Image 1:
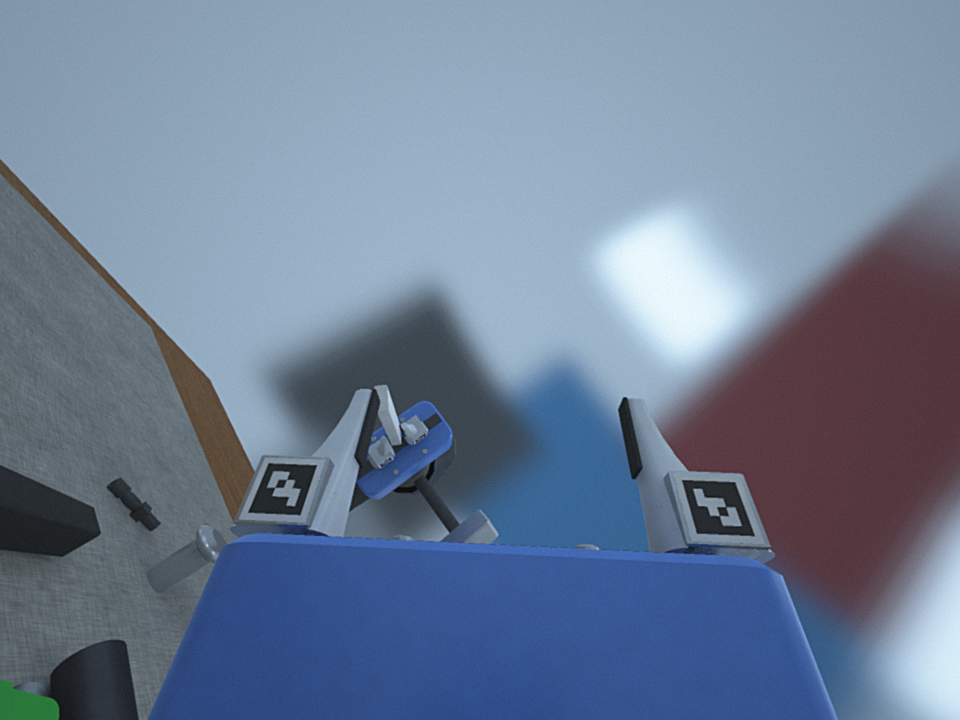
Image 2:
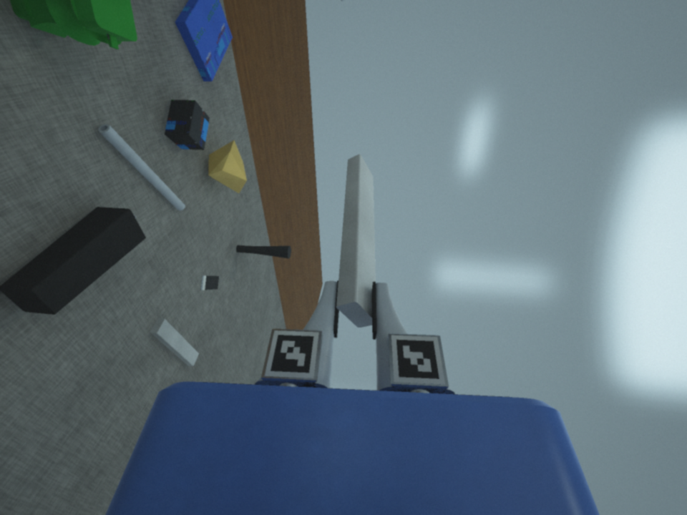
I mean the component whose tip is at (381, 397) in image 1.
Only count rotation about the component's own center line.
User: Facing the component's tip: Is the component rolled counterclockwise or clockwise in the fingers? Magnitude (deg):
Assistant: clockwise, 29°
